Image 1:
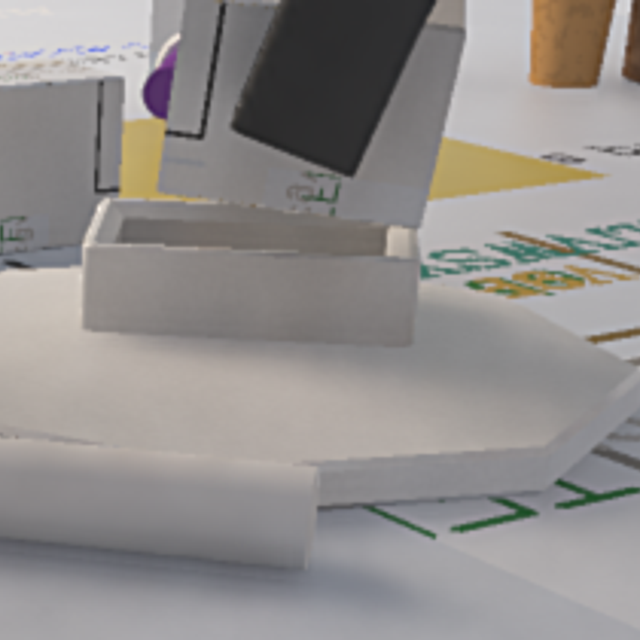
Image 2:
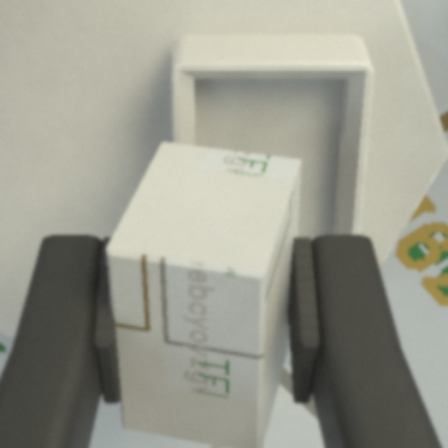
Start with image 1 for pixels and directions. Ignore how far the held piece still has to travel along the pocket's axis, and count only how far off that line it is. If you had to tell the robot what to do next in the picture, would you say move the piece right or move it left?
I'd say move it left.

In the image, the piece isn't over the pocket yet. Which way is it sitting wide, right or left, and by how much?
Right, 4.1 mm

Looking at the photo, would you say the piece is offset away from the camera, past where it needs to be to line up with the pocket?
No

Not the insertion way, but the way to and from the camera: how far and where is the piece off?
5.7 mm too close to the camera

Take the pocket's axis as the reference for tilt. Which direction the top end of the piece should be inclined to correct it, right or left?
It should be inclined to the left.

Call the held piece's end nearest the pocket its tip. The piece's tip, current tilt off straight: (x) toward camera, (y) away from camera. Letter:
y

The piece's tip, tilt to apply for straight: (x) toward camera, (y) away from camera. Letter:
x

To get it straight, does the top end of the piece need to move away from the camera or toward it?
Away
